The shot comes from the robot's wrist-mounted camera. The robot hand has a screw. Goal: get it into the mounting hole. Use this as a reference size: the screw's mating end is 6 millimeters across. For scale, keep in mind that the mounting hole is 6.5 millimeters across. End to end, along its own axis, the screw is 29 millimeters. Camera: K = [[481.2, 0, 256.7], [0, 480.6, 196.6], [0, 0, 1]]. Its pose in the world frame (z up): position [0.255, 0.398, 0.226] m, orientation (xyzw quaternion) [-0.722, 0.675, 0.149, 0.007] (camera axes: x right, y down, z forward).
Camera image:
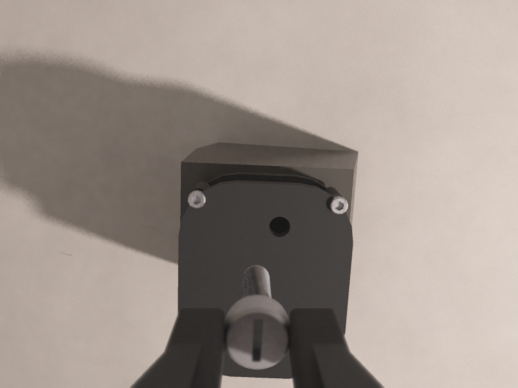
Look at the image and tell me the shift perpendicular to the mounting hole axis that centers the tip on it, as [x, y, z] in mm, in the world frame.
[1.2, -6.9, -1.6]
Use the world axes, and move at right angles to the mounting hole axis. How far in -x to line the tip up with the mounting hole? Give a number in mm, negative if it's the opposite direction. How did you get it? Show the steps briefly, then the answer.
Move right ≈ 7.1 mm, along [0.13, -0.97, -0.22]
Move away from the camera ≈ -0.3 mm, along [-0.99, -0.12, -0.03]
x: 7.1 × 0.13 + -0.3 × -0.99 = 1.2 mm
Answer: -1.2
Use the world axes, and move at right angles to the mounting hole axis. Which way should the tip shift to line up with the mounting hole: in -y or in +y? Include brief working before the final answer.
Move right ≈ 7.1 mm, along [0.13, -0.97, -0.22]
Move away from the camera ≈ -0.3 mm, along [-0.99, -0.12, -0.03]
y: 7.1 × -0.97 + -0.3 × -0.12 = -6.9 mm
Answer: -y
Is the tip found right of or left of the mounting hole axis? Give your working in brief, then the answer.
Tip at (256, 276), mounting hole at (279, 226)
Gap along the axis ≈ 39.3 mm
Pushed straight in, it lands at (256, 229)
Its miss has a component of 23.3 px left
Scale that way ≈ 3.27 px/mm
Offset = 23.3 / 3.27 = 7.1 mm
Answer: left
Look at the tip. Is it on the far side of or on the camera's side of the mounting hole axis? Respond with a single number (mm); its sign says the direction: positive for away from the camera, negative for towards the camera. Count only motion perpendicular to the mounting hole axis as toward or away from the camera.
+0.3
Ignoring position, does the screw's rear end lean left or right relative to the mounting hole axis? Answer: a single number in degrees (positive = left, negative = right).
0
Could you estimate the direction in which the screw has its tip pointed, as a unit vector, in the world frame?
[0.00, 0.23, -0.97]
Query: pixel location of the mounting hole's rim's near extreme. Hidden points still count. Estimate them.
(278, 216)
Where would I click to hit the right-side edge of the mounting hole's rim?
(290, 226)
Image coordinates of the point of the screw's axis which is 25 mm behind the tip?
(257, 329)
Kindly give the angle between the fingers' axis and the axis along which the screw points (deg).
0°
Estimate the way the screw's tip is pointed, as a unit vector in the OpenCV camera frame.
[-0.01, -0.21, 0.98]
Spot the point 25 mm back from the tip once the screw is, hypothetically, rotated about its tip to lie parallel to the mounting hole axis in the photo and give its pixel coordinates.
(256, 329)
